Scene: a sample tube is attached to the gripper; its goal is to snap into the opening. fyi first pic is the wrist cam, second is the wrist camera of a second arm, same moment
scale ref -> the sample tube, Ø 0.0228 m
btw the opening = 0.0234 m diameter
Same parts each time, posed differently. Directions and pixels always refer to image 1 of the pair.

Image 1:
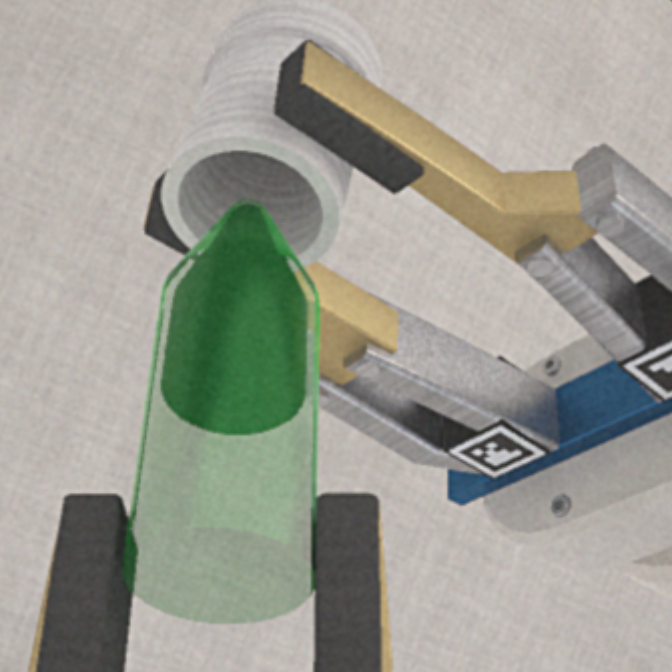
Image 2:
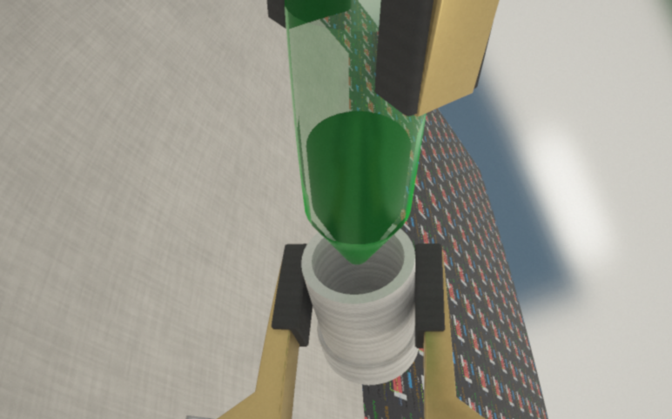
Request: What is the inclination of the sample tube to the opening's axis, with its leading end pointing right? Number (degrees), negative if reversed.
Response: -8

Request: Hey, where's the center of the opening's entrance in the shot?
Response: [249, 209]

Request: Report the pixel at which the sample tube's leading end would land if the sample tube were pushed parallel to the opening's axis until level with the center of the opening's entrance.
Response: [249, 210]

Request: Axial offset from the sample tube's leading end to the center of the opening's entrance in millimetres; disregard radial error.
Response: 0.6 mm

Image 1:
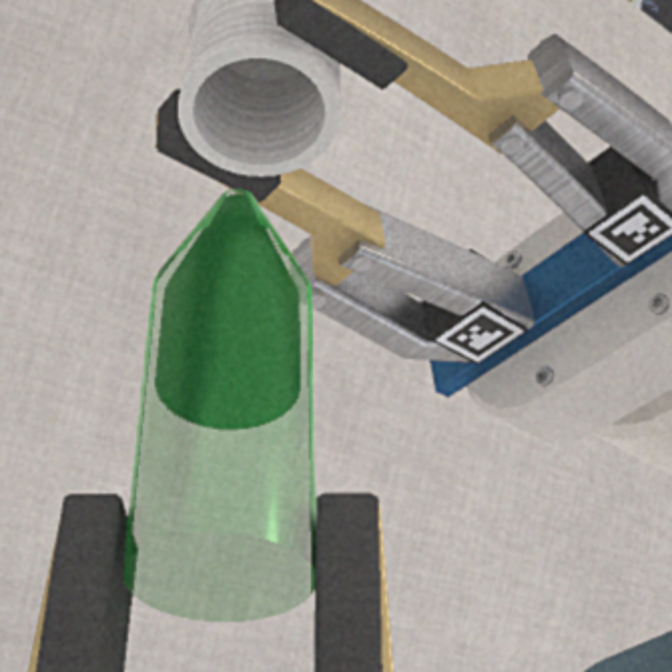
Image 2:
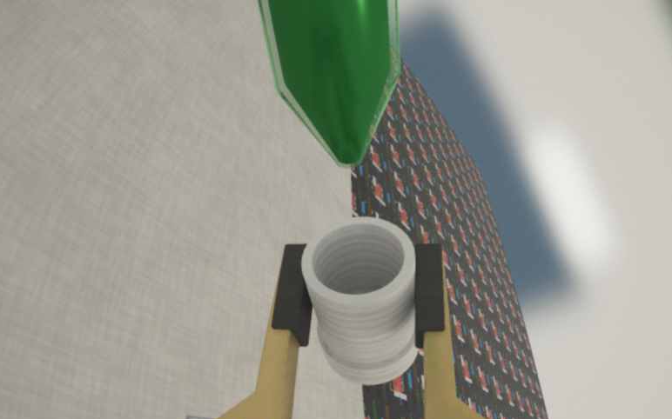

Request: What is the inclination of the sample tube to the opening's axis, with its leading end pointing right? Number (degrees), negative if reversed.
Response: -2

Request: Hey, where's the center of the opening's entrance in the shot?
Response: [259, 113]

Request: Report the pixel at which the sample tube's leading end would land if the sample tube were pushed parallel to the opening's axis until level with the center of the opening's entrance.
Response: [247, 103]

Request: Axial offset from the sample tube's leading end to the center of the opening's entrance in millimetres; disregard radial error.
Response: 27.9 mm
